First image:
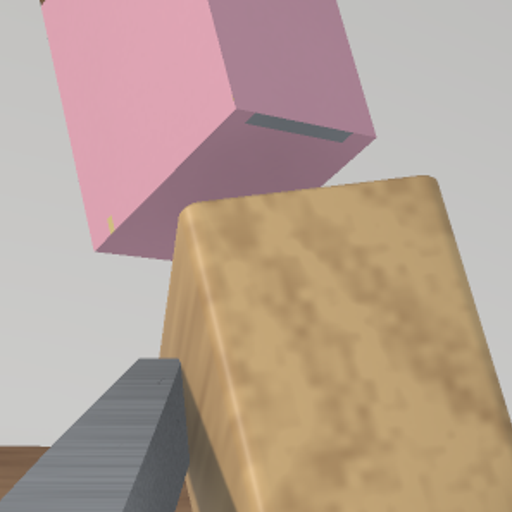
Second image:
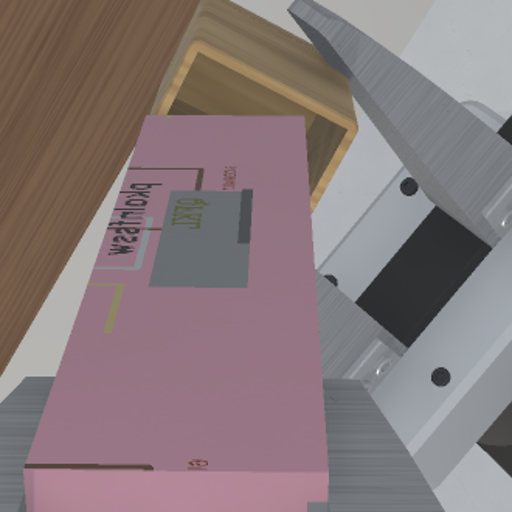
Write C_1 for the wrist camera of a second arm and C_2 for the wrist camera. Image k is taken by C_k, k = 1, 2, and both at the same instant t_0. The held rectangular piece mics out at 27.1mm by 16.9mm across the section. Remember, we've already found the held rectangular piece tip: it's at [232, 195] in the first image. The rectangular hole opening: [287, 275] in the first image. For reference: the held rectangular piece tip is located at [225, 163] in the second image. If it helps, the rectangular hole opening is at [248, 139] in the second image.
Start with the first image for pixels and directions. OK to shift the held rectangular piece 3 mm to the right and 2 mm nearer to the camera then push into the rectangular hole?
Not yet. Roll the held rectangular piece 27 degrees clockwise, as seen from its back end. Then make that move, and slide it straight in.
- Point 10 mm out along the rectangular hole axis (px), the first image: [264, 187]
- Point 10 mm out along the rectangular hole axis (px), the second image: [247, 155]
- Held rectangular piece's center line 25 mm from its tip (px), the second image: [220, 209]
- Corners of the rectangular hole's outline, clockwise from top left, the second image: [197, 51], [348, 129], [295, 223], [149, 149]
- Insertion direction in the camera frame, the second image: [0.01, -0.43, 0.90]
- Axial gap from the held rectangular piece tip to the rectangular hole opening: 11 mm
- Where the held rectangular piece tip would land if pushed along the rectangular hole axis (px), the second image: [227, 146]
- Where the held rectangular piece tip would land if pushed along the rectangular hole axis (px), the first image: [256, 291]
